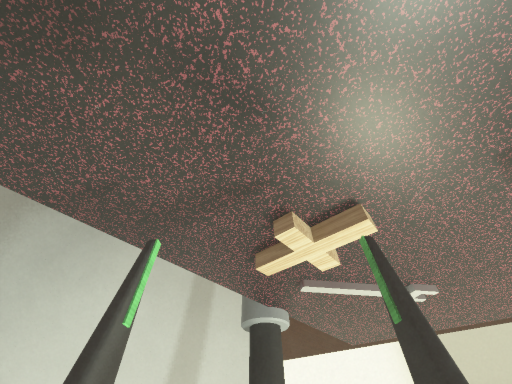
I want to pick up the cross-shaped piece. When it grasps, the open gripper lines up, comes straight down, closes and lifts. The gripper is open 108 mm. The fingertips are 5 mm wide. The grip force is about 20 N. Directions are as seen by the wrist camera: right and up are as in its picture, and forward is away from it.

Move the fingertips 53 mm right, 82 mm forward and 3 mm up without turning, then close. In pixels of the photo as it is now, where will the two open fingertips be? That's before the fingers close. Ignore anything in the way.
(257, 217) and (374, 215)

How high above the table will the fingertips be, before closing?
11 mm

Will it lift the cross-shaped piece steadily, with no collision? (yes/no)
no

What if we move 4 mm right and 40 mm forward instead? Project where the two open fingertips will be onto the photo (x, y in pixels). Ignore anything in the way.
(190, 228) and (339, 226)

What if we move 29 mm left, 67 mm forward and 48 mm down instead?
(161, 279) and (287, 277)

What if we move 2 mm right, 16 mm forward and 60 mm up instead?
(175, 137) and (351, 133)

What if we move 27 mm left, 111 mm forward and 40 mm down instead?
(181, 255) and (283, 253)

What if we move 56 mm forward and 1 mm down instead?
(191, 226) and (325, 224)

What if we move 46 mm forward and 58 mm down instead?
(187, 303) and (330, 301)
